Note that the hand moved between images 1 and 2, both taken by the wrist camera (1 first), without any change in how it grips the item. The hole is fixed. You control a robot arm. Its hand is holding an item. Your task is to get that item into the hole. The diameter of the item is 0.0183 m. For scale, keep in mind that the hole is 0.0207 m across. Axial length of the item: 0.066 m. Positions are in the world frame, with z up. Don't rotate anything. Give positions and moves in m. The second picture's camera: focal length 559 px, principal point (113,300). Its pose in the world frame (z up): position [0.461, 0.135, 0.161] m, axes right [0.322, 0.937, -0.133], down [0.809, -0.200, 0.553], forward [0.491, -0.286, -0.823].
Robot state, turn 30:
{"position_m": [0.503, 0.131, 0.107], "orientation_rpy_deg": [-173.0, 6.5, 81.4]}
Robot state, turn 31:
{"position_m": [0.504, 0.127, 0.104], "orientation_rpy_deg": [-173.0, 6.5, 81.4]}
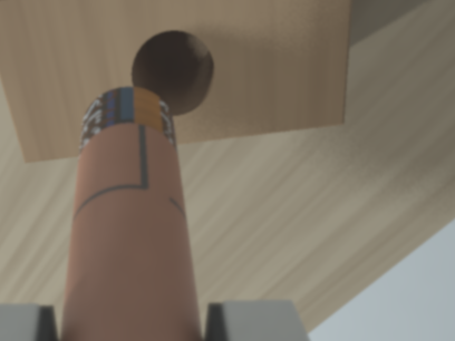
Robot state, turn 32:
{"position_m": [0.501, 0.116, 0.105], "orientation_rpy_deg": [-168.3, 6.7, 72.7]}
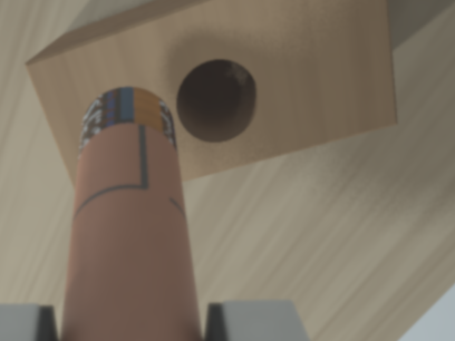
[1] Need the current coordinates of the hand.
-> [0.501, 0.116, 0.105]

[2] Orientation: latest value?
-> [-168.3, 6.7, 72.7]

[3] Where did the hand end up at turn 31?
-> [0.504, 0.127, 0.104]
